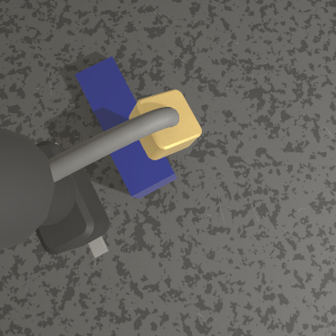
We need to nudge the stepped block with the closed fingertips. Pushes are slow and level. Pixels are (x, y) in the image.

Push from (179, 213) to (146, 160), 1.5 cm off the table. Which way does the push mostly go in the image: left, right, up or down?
up

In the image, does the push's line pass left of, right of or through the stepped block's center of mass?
Through it

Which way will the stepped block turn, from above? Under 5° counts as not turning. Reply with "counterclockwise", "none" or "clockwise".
none
